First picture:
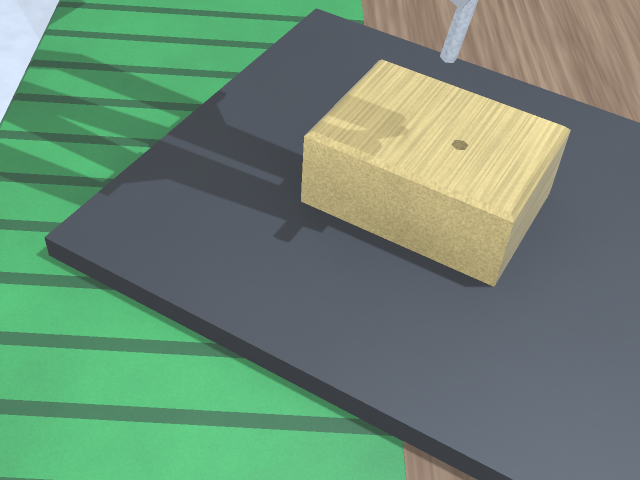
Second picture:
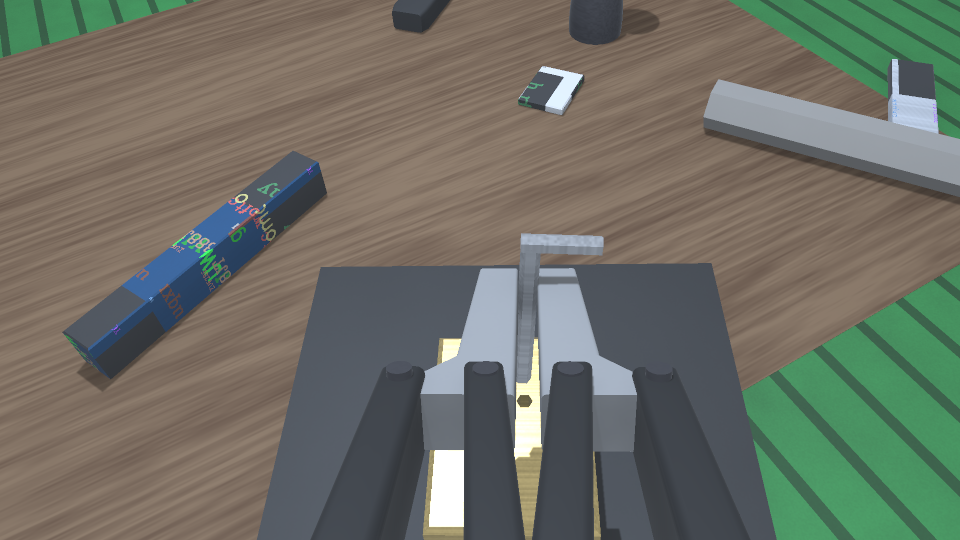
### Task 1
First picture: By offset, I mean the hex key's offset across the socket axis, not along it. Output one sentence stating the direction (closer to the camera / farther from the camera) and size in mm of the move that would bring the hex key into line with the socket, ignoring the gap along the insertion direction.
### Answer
Move it 3.0 mm closer to the camera.
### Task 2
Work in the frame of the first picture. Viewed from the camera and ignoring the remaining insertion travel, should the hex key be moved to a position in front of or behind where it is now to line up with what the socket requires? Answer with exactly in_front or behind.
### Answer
in_front
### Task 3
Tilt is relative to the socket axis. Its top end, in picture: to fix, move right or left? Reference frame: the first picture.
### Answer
left
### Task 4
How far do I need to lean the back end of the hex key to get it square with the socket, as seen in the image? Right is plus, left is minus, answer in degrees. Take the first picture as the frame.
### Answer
-7.3°
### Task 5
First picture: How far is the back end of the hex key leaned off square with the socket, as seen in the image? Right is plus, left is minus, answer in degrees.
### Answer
7.3°
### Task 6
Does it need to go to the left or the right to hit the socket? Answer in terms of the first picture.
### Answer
right
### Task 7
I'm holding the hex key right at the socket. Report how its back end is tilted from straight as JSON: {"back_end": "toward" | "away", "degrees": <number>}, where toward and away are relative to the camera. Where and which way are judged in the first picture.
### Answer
{"back_end": "toward", "degrees": 5.5}
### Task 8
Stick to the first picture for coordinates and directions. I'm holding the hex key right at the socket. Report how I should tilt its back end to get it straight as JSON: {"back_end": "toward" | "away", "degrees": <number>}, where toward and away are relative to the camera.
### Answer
{"back_end": "away", "degrees": 5.5}
